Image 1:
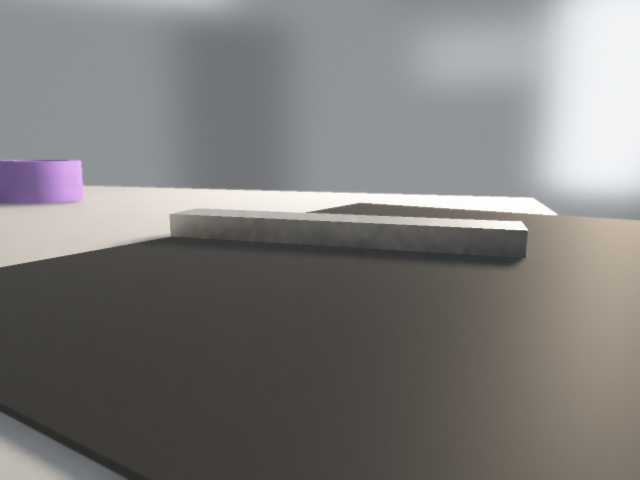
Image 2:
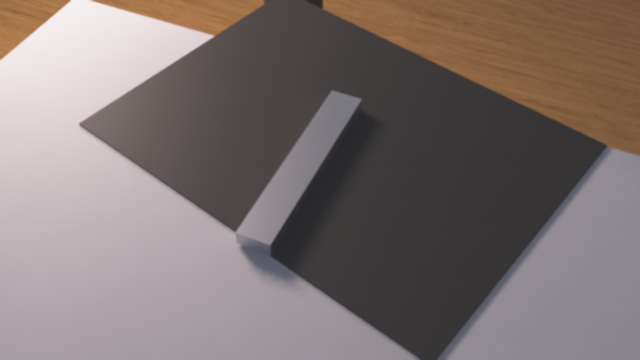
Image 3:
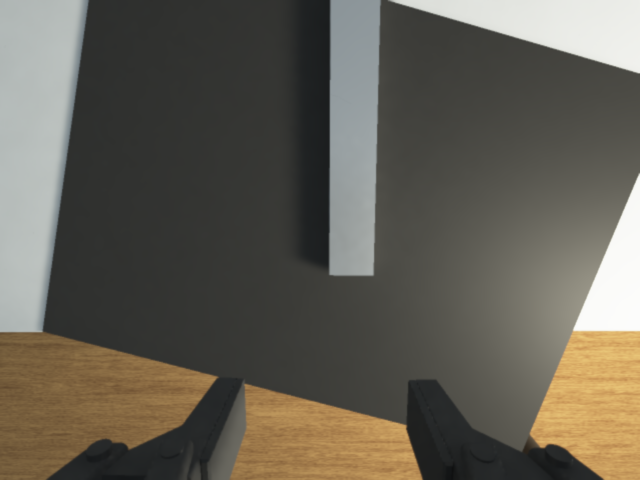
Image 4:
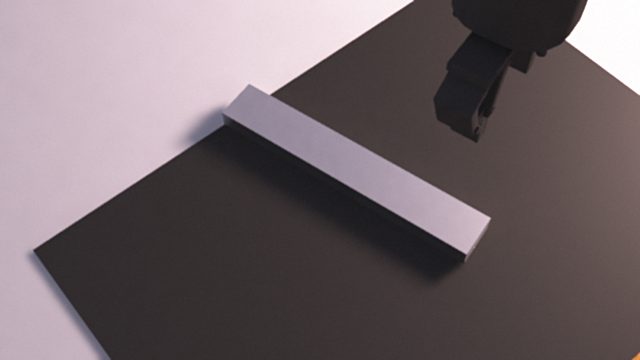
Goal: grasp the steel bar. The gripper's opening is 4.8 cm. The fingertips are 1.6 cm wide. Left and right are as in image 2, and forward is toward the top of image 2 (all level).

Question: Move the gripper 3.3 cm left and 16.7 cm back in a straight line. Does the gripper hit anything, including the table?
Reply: No
